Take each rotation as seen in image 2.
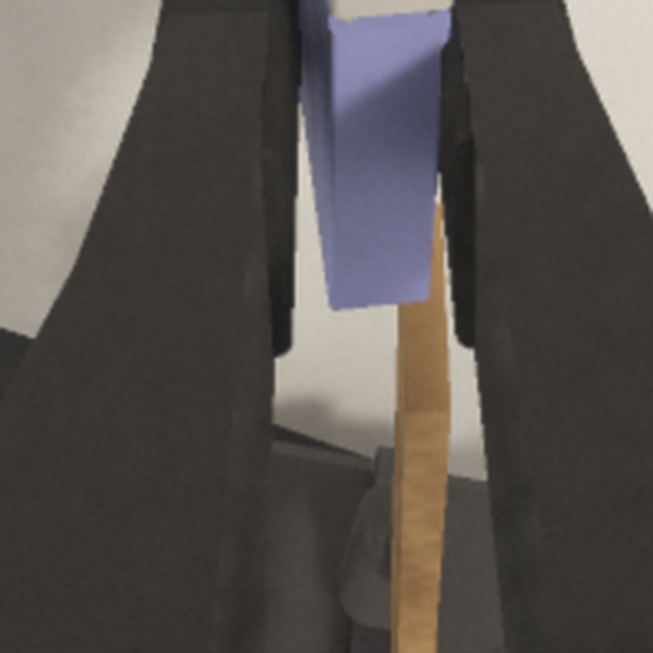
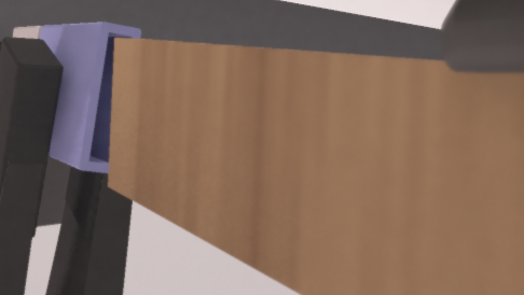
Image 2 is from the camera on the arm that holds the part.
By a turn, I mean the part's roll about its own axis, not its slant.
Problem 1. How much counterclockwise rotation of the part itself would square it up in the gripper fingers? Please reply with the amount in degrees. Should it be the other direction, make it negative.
9
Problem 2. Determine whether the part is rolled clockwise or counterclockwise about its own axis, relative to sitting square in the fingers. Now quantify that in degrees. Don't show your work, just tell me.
9° clockwise
